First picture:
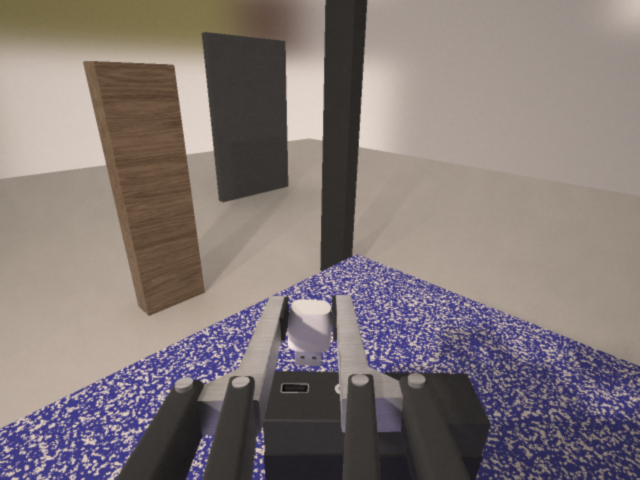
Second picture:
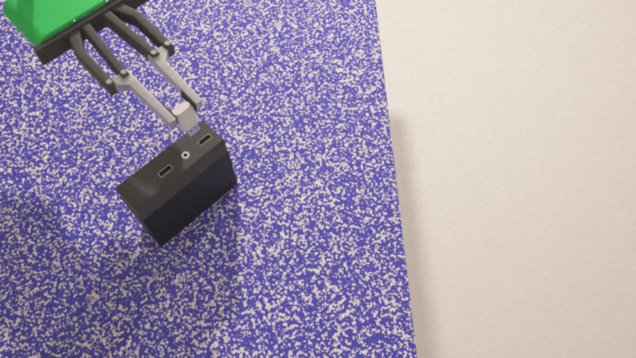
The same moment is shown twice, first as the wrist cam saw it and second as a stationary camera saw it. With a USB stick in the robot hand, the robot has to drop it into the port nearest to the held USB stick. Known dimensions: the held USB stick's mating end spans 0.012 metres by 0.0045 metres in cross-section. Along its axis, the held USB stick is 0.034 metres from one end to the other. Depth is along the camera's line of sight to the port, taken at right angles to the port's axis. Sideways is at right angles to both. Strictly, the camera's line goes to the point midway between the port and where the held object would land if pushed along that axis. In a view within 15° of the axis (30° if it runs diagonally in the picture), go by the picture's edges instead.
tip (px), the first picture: (308, 362)
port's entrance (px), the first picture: (294, 388)
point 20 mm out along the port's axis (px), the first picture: (294, 356)
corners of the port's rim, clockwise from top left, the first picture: (282, 384), (308, 384), (307, 392), (281, 392)
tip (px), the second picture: (193, 131)
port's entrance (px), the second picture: (204, 139)
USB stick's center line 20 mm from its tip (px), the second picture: (186, 118)
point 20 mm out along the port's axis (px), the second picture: (200, 128)
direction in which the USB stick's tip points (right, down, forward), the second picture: [0.14, 0.52, 0.84]
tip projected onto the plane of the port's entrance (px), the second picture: (198, 142)
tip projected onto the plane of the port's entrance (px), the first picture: (308, 391)
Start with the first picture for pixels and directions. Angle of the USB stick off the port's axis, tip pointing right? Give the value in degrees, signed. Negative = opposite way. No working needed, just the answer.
-2
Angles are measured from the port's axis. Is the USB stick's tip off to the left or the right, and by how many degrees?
The left, 2°
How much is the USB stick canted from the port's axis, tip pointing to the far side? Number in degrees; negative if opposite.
8
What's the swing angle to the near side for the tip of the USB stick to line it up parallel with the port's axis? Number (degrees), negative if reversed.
8
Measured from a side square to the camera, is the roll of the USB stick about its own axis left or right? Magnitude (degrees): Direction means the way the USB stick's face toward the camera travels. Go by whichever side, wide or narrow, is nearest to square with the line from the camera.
0°
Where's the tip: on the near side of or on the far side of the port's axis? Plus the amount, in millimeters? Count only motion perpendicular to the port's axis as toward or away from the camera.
3 mm to the near side
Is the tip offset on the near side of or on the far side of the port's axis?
near side
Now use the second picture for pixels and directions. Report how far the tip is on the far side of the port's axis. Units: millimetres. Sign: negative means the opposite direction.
-1
